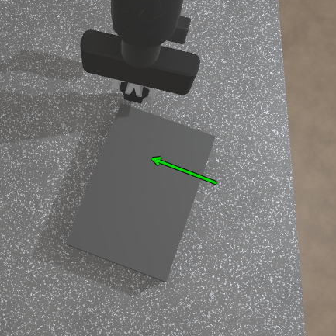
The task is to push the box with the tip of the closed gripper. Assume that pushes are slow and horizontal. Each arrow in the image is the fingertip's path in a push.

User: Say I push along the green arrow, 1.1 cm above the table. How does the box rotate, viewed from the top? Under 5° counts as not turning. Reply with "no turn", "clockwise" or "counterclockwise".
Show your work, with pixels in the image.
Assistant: The push goes from [215, 182] to [153, 158].
In the image, it goes mostly left.
The center of mass is at [141, 190].
The push's line passes above the center of mass.
Pushing left, above the center of mass, turns it counterclockwise.
Answer: counterclockwise
